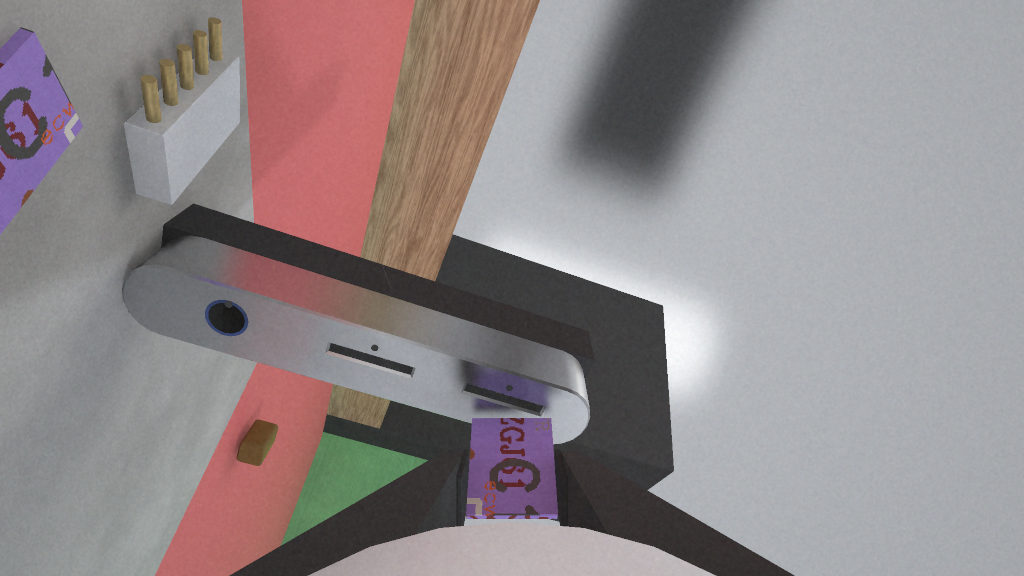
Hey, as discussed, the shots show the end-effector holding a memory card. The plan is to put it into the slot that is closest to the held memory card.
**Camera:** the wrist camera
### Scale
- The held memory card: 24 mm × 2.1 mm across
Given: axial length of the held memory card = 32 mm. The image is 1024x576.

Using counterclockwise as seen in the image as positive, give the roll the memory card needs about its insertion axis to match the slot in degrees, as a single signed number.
-20
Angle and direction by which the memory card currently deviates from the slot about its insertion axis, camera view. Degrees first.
20° counterclockwise
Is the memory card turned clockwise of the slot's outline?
No.
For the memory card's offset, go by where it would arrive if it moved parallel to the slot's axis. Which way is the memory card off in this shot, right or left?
It's off to the right.
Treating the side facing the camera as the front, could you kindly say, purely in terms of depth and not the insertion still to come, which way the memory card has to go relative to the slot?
Toward the front
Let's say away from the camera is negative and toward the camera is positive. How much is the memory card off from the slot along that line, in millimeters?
-5.6 mm
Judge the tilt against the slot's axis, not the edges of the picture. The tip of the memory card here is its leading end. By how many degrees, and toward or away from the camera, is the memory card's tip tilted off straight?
10 degrees, toward the camera.
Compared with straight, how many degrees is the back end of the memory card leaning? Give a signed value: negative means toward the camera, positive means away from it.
+10°
